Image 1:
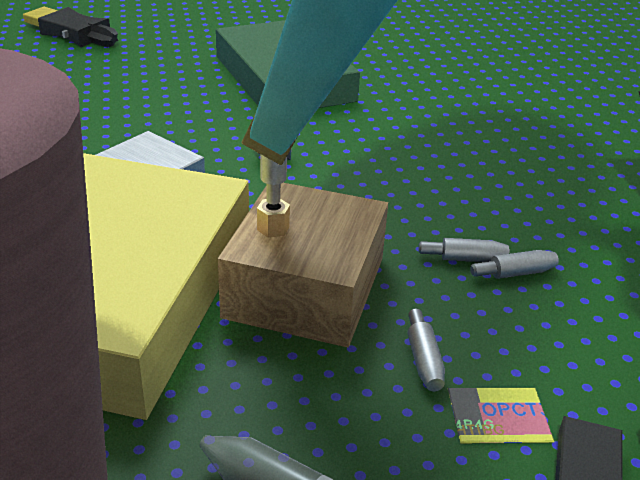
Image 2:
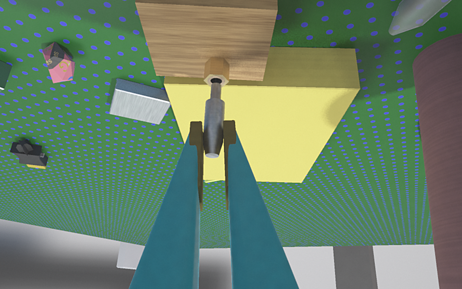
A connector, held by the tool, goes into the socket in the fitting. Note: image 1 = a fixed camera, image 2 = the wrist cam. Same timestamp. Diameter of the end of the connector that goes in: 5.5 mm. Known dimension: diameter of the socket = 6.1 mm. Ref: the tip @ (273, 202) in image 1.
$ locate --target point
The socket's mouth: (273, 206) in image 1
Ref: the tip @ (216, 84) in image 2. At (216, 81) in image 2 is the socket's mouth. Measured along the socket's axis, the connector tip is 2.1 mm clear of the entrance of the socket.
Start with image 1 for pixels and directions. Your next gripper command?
It's lined up and straight, so push it straight in.
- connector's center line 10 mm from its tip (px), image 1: (273, 180)
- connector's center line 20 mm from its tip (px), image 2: (214, 119)
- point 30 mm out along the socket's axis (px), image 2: (212, 133)
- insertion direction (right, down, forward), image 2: [0.04, -0.92, 0.39]
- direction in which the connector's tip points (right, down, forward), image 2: [0.04, -0.92, 0.39]
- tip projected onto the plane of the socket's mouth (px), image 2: (216, 81)
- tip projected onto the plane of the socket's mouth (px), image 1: (273, 206)
